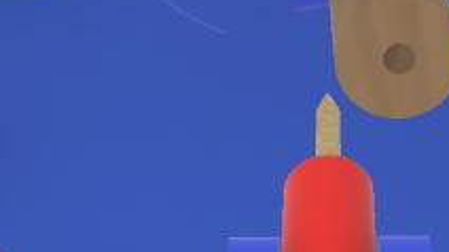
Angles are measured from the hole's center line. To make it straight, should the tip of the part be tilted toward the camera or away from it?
The tip should be tilted 6° away from the camera.
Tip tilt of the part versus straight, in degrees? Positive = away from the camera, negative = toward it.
-6°
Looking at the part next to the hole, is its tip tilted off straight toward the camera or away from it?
Its tip is tilted off toward the camera.
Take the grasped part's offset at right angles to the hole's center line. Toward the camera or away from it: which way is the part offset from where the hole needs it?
Toward
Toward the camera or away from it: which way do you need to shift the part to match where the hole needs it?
Away
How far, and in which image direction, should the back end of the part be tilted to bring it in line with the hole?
2° to the right
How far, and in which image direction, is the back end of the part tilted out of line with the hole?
2° to the left
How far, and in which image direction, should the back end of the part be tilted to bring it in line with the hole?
2° to the right
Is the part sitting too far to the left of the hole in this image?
Yes
